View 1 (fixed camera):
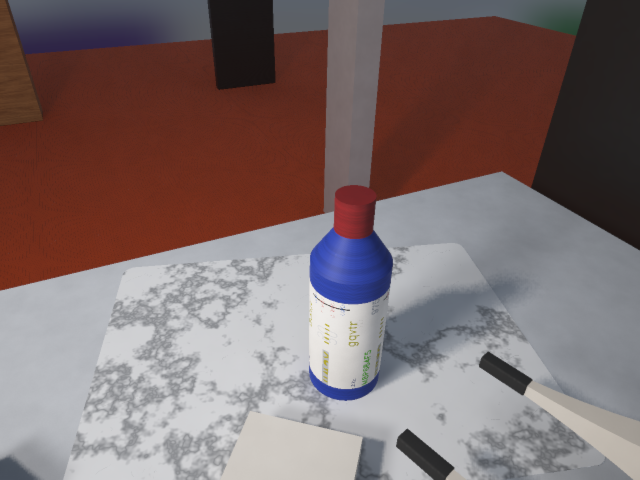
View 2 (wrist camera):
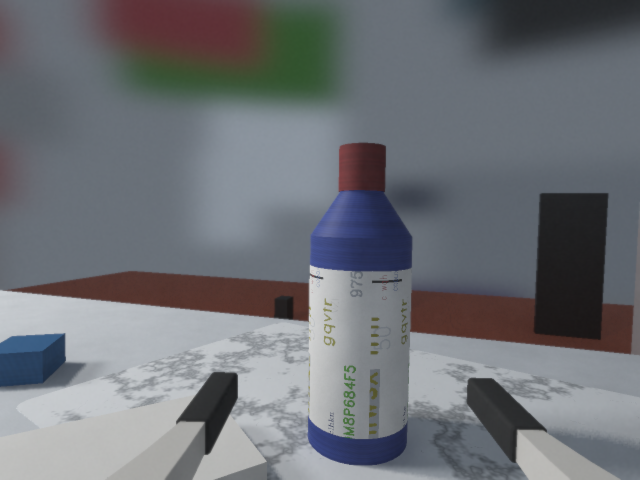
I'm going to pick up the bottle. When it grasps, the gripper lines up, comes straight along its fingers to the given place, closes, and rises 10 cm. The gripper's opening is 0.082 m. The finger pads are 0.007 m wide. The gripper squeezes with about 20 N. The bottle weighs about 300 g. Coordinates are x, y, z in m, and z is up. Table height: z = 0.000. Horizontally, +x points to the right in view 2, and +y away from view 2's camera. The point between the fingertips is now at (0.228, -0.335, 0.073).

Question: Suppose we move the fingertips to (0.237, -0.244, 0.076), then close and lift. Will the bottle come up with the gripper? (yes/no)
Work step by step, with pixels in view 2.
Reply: Open fingertips: (285, 316) and (424, 319)
Their height above the table: 0.076 m
Way in: clear.
The fingers overlap it by 0.022 m from their tips.
Width at the pads: 0.057 m
Once gripped, the pads press on it about 20° from head-on.
Weight: about 300 g
Center of mass: (359, 319)
The pads can hold that.
Answer: yes

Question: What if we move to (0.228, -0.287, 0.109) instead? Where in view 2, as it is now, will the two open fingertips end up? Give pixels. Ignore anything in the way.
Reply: (259, 269) and (431, 272)

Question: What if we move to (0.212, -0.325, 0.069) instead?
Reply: (201, 385) and (413, 389)
